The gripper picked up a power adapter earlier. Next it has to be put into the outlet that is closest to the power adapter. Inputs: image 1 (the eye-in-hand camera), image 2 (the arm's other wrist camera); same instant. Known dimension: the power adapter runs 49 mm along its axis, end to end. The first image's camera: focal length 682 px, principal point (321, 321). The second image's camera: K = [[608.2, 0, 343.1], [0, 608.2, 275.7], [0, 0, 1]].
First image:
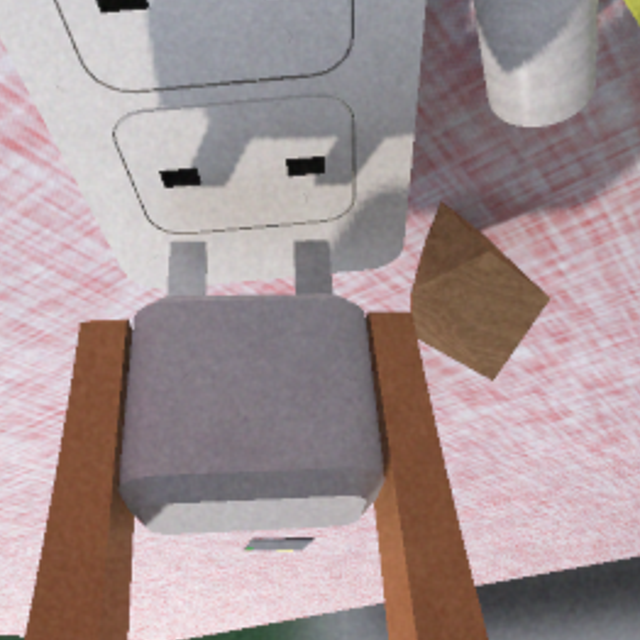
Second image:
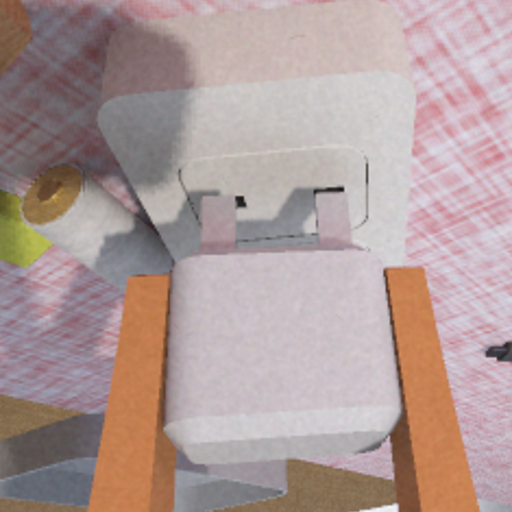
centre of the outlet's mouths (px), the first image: (243, 172)
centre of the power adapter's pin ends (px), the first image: (250, 245)
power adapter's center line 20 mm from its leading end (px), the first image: (251, 340)
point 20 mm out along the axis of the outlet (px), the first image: (245, 265)
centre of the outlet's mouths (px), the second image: (279, 198)
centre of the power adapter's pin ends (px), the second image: (275, 198)
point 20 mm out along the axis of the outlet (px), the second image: (282, 276)
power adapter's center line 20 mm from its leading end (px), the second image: (279, 286)
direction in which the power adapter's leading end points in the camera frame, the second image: [-0.09, -0.88, 0.48]
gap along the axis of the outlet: 8.0 mm
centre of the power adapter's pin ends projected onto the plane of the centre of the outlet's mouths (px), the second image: (274, 167)
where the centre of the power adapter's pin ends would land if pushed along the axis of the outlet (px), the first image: (249, 211)
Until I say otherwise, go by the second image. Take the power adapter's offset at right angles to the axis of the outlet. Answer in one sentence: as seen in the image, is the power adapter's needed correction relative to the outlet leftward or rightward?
Its needed correction is rightward.
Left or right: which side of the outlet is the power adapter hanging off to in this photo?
left
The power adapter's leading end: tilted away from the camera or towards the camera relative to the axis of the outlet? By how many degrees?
1° towards
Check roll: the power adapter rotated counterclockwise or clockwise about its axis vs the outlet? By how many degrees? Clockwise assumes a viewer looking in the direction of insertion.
7° clockwise
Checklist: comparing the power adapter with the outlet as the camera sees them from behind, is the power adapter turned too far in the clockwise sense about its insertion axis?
Yes
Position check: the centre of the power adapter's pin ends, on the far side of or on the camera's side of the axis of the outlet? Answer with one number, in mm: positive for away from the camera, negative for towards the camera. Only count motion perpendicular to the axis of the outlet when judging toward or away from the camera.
-10.6
